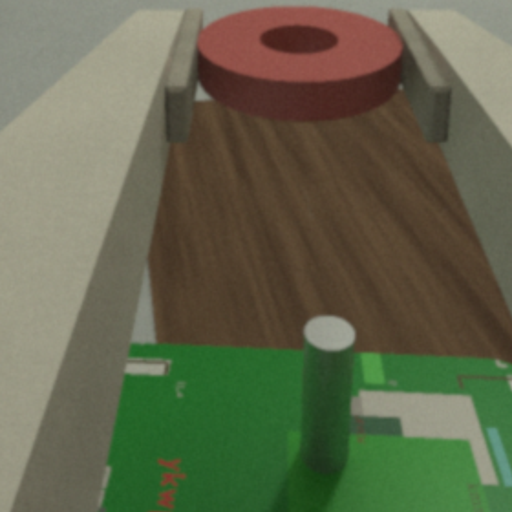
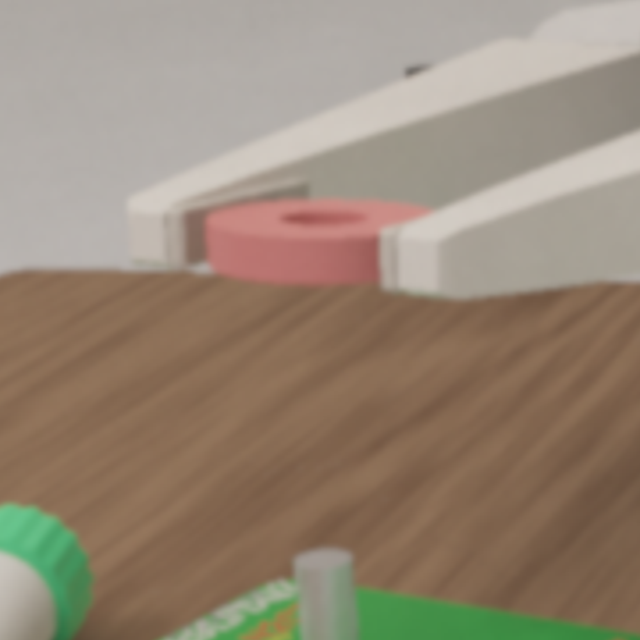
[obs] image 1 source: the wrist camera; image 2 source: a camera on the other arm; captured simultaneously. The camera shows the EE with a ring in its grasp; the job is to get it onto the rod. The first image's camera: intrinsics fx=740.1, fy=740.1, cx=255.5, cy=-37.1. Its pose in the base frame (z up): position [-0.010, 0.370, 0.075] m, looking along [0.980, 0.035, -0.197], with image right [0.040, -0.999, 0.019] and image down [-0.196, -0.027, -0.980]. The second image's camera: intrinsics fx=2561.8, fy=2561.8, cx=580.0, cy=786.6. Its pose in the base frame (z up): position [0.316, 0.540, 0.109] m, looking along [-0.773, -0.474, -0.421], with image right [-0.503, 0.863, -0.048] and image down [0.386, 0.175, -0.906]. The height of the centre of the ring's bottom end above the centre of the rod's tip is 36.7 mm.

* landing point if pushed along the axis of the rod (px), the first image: (290, 323)
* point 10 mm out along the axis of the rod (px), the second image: (315, 480)
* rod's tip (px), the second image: (322, 559)
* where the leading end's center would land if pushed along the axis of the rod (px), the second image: (352, 569)
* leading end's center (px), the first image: (298, 75)
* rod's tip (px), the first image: (329, 332)
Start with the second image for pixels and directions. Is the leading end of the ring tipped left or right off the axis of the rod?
left
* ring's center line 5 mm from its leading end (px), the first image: (298, 40)
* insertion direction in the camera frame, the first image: [-0.02, 0.98, 0.20]
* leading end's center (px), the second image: (325, 264)
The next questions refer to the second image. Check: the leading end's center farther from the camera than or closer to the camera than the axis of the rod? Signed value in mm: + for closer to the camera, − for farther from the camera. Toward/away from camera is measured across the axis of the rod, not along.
4.4
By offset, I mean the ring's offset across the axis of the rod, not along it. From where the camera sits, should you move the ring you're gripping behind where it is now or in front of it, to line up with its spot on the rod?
Behind
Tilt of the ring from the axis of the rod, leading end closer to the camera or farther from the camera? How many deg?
2.9 degrees closer
